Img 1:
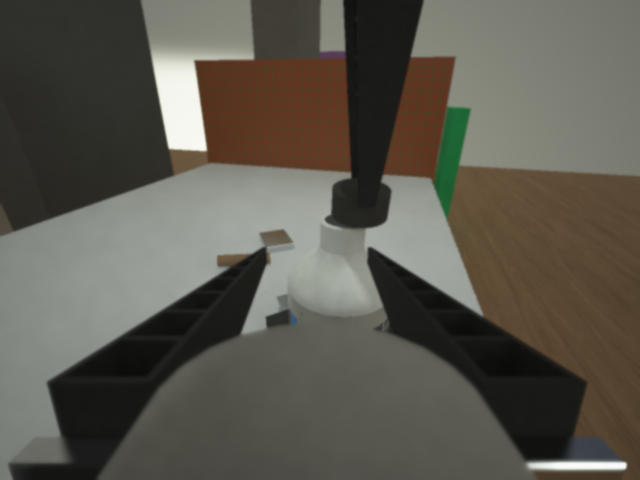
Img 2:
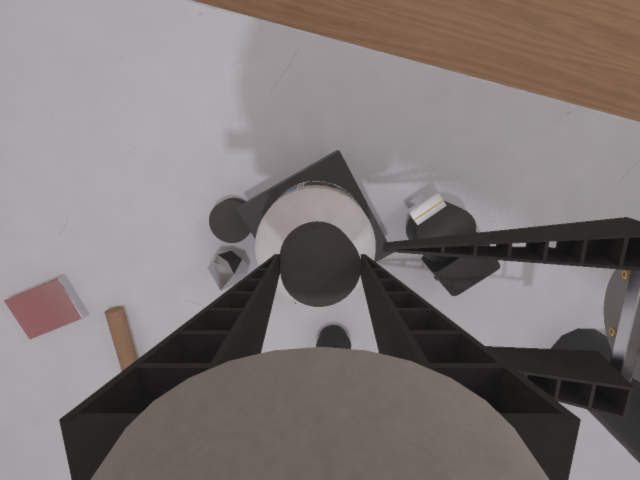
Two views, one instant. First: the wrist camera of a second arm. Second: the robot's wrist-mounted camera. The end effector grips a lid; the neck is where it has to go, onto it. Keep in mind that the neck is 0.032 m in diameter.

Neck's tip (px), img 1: (343, 219)
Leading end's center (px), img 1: (359, 214)
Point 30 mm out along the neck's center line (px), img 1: (345, 177)
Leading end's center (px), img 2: (316, 257)
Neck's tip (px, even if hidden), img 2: (314, 273)
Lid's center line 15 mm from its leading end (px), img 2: (320, 266)
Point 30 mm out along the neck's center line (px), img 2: (313, 295)
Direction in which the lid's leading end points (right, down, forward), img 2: [-0.12, -0.24, 0.96]
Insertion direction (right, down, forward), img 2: [0.00, -0.25, 0.97]
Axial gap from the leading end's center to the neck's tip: 4.6 mm
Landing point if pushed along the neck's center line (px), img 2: (316, 254)
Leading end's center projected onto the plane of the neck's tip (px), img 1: (358, 220)
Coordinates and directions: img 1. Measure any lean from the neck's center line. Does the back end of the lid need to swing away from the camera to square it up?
Yes
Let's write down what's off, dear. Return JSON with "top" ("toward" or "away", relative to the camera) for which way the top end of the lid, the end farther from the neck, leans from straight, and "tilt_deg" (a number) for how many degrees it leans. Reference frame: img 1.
{"top": "toward", "tilt_deg": 6.8}
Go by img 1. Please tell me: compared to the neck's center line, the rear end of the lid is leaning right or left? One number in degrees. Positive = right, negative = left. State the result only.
1.1
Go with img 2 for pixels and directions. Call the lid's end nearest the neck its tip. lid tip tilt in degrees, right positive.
-6.9
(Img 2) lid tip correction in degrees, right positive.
6.9
